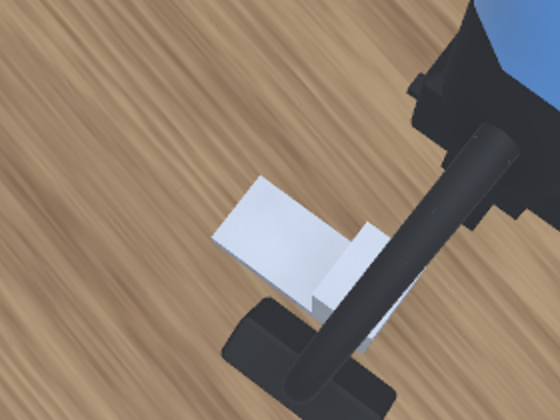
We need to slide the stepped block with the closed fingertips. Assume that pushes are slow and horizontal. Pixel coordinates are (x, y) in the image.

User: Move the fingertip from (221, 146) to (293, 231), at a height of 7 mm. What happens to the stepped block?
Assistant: It slides along with almost no turn.
